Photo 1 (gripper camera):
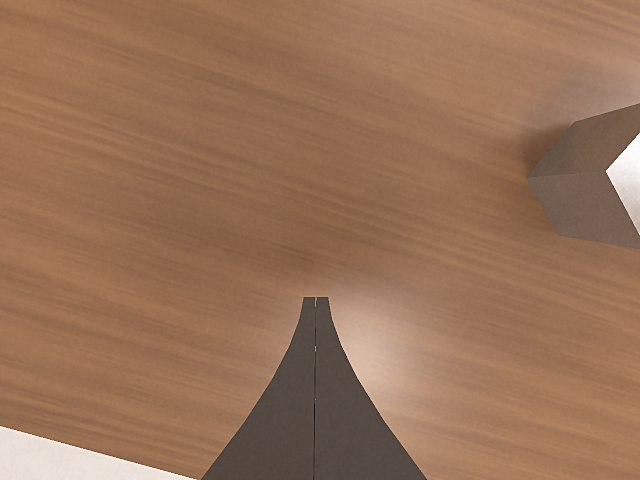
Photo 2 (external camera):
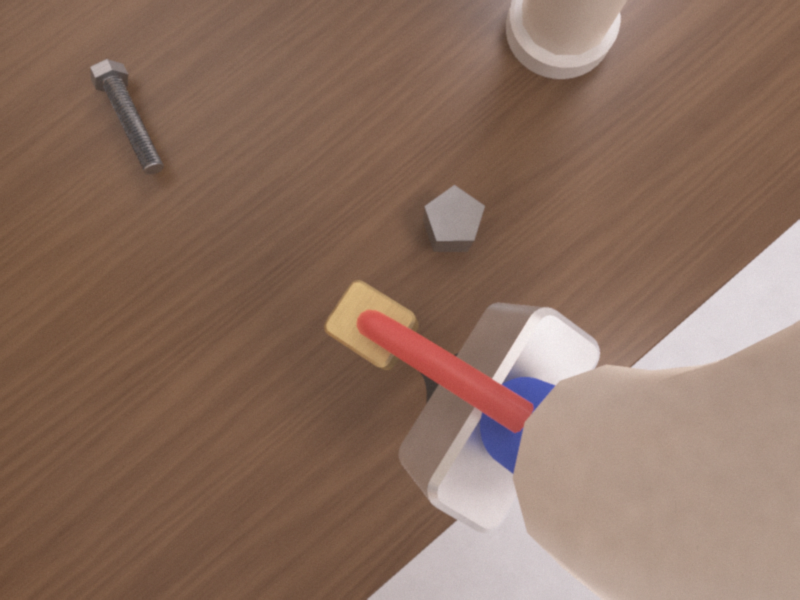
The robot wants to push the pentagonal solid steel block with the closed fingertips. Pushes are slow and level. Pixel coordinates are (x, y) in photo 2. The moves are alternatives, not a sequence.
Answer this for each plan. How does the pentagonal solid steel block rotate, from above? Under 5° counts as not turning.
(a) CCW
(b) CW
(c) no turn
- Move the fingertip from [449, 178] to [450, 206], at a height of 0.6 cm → c
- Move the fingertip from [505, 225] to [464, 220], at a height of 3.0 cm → c
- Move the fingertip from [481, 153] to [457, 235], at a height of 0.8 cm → b
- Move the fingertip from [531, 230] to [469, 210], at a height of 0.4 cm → a
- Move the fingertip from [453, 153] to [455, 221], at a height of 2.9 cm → c
